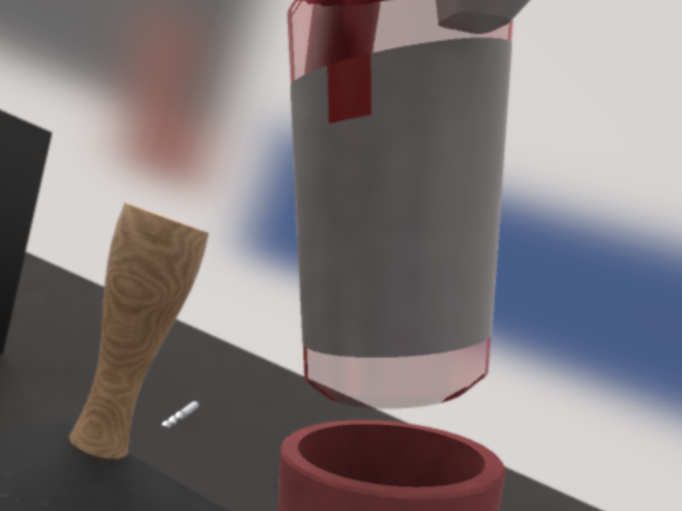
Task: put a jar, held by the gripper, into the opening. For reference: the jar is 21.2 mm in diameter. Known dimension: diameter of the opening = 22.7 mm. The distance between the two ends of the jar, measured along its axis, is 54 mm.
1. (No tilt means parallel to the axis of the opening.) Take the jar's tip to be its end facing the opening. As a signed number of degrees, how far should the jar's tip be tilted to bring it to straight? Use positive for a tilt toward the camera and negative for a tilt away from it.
+3°

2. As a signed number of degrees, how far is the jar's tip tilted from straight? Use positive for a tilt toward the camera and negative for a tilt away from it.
-3°

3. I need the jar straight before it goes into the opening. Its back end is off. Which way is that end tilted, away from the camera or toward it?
Toward the camera.

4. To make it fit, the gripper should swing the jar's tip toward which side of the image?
Left

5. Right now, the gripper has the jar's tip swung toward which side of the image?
Right
